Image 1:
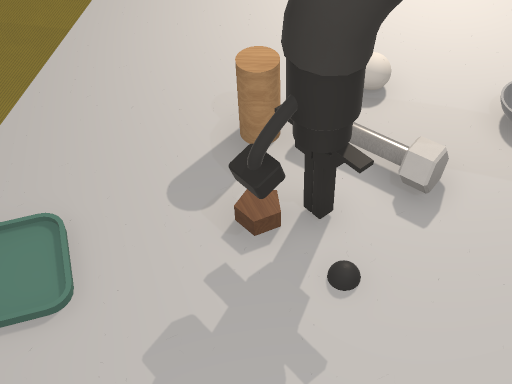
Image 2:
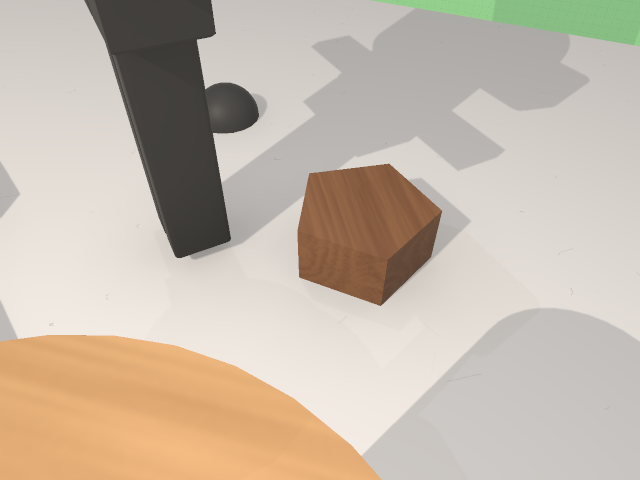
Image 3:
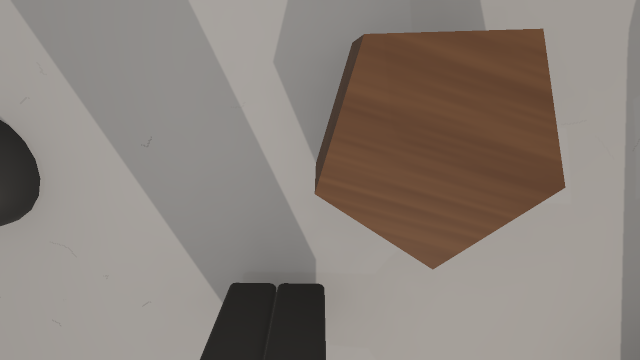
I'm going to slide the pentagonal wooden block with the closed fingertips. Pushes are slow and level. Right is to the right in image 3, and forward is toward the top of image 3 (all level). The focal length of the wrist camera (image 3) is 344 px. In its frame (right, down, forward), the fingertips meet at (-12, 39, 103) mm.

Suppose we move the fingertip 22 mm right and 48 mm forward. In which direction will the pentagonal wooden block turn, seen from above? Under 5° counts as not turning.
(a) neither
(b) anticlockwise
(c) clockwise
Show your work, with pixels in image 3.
The push goes from (278, 310) to (359, 154).
In image 3, it goes mostly up.
The center of mass is at (425, 139). Projected to the push's height, it's at (416, 132).
The push's line passes left of the center of mass.
Pushing up, left of the center of mass, turns it clockwise.
Answer: c
